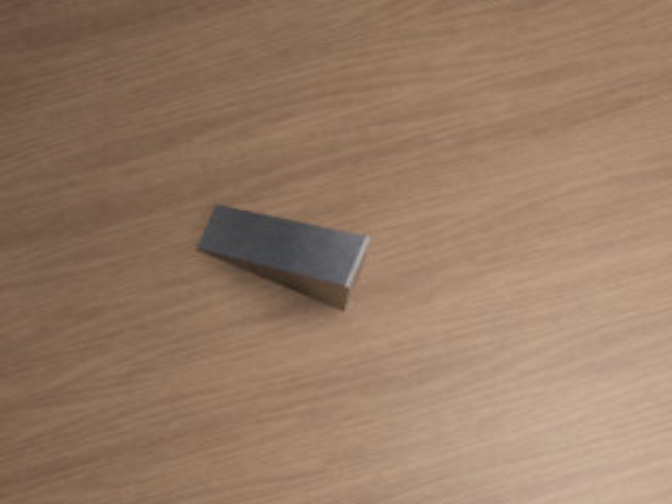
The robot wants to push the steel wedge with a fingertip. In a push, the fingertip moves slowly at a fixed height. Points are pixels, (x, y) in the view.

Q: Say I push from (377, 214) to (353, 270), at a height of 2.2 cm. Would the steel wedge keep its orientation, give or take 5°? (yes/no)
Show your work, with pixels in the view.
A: In the view, it goes mostly down.
The center of mass is at (301, 258). Projected to the push's height, it's at (301, 253).
The push's line passes right of the center of mass.
Pushing down, right of the center of mass, turns it clockwise.
Answer: no
